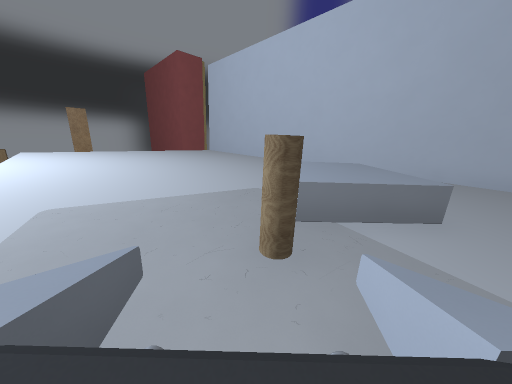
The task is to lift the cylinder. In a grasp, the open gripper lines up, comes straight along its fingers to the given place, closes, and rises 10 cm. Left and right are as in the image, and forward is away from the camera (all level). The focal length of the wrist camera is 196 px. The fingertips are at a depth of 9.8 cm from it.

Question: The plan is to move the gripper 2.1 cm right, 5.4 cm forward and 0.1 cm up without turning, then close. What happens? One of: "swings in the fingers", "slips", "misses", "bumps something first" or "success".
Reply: slips

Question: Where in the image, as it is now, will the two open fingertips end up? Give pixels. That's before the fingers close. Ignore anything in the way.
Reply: [208, 218] and [350, 223]
